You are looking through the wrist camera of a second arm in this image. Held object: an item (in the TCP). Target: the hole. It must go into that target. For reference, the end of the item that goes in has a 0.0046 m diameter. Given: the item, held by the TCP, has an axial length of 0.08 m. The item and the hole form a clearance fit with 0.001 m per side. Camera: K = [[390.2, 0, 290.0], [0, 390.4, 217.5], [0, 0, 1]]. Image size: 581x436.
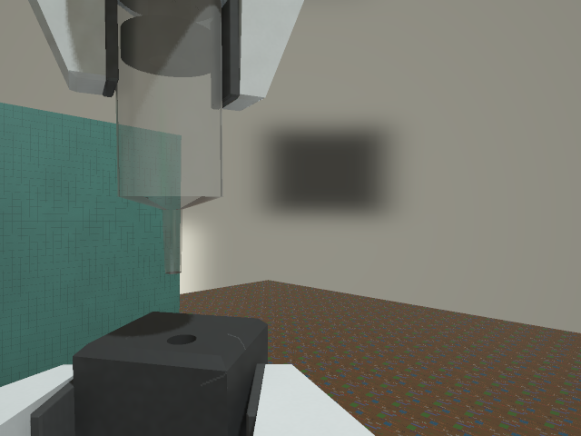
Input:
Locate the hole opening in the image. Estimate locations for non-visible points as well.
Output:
(181, 339)

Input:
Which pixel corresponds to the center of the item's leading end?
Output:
(173, 272)

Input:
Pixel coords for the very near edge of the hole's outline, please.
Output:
(182, 344)

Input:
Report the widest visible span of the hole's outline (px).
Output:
30 px

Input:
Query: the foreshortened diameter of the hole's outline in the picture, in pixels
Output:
10 px

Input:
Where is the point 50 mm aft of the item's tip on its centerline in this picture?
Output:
(170, 58)

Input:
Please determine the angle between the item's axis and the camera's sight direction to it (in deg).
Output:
80°

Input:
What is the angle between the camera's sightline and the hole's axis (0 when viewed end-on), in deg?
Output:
71°

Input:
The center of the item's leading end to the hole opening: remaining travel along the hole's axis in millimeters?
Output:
15.2 mm

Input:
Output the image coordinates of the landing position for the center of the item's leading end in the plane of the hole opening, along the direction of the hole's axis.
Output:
(174, 335)

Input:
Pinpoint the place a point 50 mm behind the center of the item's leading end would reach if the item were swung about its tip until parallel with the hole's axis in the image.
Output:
(170, 58)

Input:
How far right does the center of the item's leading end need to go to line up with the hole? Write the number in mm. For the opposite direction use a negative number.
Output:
1.7

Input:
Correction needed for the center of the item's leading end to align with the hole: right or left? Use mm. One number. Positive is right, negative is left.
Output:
1.7

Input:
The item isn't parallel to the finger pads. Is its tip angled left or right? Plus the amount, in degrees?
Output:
0°

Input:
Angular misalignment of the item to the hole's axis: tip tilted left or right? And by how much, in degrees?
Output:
0°
